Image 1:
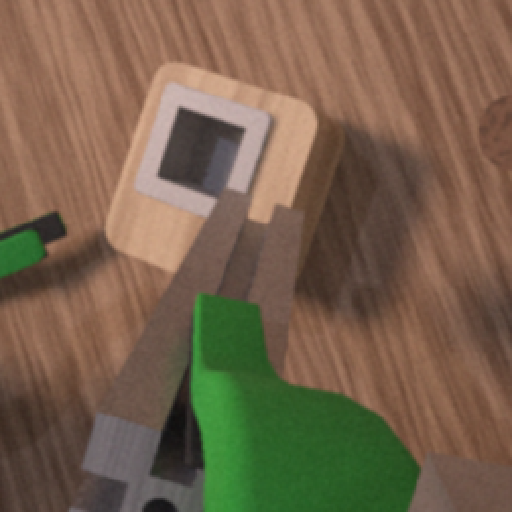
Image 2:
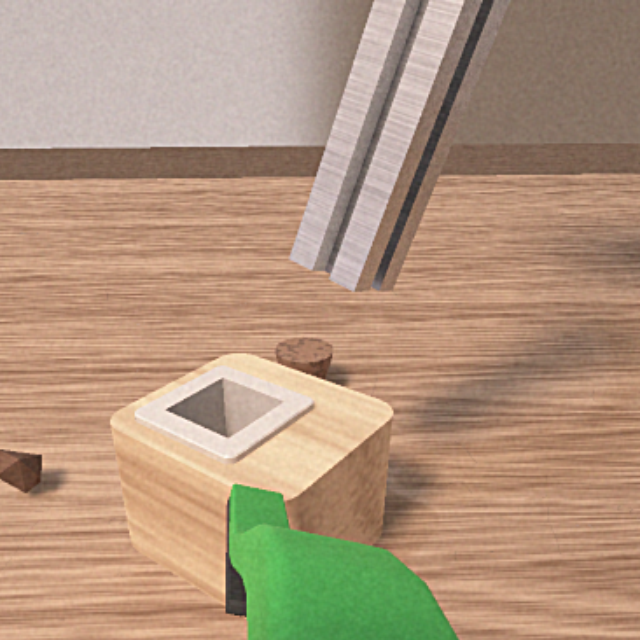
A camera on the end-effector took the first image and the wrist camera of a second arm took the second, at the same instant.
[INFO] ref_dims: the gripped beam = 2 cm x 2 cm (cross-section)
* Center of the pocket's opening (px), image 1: x=200, y=153
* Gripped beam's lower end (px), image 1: x=252, y=237
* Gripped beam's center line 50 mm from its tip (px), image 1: x=225, y=319
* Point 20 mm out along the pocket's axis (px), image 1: x=172, y=147
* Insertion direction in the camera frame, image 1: [0.27, 0.05, 0.96]
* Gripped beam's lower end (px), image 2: x=341, y=275
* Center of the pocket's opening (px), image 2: x=225, y=405
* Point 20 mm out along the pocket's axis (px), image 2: x=220, y=333
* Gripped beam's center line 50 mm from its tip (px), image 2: x=421, y=60
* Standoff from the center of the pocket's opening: 28.6 mm
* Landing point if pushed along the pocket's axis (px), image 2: x=337, y=375
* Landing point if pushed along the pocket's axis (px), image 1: x=284, y=235

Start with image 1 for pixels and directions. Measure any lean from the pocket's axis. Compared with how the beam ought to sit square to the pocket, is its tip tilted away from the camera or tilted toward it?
Away from the camera

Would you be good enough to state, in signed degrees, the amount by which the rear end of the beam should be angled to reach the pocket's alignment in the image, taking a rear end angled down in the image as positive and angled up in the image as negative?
-14.5°

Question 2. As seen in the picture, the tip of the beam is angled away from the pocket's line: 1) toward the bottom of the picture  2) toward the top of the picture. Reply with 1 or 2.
2

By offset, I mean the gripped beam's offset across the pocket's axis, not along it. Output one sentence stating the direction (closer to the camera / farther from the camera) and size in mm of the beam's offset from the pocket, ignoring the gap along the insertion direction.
The beam is 26.5 mm closer to the camera.

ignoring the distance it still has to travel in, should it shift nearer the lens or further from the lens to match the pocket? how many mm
further from the lens, 26.5 mm

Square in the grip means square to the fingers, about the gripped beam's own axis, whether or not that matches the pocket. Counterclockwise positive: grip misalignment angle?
-2.8°

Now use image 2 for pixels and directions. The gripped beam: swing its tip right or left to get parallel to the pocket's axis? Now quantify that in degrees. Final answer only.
Right, 18.6 degrees

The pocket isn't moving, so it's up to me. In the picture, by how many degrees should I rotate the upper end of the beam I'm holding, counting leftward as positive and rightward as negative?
18.6°
